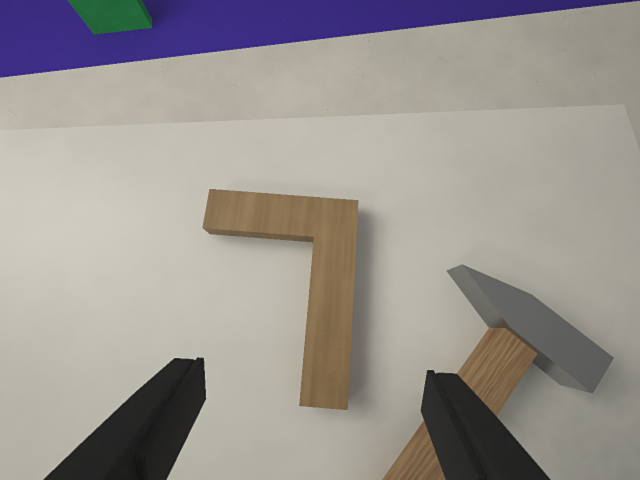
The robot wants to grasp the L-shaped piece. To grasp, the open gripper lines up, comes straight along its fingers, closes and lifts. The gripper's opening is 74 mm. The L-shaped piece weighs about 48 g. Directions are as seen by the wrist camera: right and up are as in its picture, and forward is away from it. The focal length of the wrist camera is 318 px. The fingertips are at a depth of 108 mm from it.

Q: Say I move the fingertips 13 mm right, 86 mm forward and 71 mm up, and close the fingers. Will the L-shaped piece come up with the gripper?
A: No
